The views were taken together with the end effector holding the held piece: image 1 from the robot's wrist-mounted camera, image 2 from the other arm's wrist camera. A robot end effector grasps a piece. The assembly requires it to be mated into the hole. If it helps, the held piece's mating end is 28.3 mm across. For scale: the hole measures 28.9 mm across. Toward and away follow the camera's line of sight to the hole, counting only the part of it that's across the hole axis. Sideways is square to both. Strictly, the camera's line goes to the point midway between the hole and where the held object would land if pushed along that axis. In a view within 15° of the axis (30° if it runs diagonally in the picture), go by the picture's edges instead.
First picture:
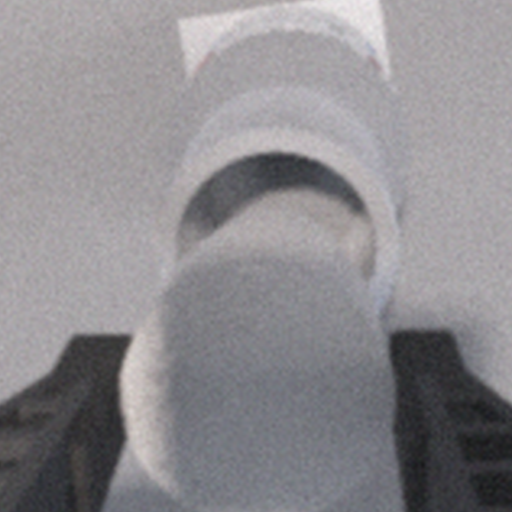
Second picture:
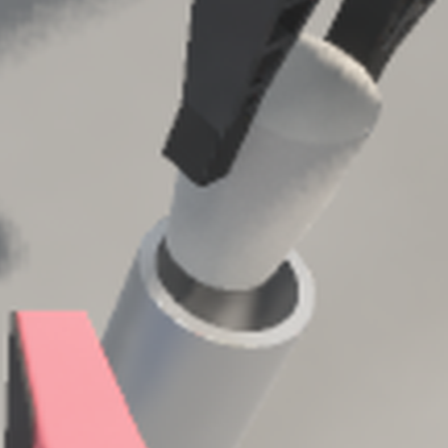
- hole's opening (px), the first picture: (276, 249)
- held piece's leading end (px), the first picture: (273, 283)
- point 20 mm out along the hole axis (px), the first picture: (271, 290)
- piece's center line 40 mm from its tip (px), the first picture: (259, 388)
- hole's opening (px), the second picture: (227, 274)
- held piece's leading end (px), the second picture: (220, 247)
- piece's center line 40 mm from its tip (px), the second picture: (291, 95)
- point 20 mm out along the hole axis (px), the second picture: (261, 204)
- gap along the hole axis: 3.7 mm
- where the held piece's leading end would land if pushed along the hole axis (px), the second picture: (214, 260)
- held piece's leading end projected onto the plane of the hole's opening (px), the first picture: (274, 276)

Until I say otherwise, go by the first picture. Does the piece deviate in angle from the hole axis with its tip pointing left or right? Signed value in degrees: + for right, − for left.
0

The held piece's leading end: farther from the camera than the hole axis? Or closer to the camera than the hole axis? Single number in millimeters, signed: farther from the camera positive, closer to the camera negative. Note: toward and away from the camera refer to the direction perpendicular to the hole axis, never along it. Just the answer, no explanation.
4.0
